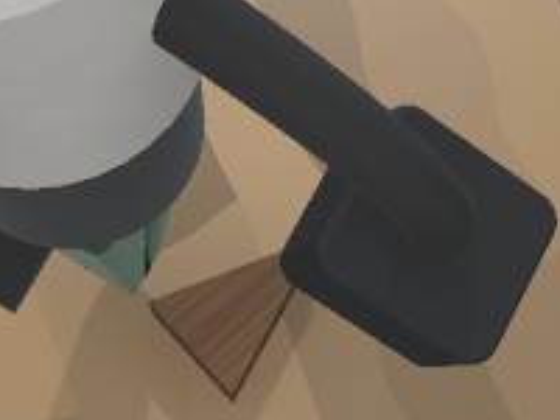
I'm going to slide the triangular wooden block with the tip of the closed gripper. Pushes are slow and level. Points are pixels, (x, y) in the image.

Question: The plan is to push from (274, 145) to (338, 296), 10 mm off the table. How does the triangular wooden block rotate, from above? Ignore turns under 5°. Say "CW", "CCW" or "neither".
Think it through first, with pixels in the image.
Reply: In the image, it goes mostly down.
The center of mass is at (233, 316).
The push's line passes right of the center of mass.
Pushing down, right of the center of mass, turns it clockwise.
Answer: CW
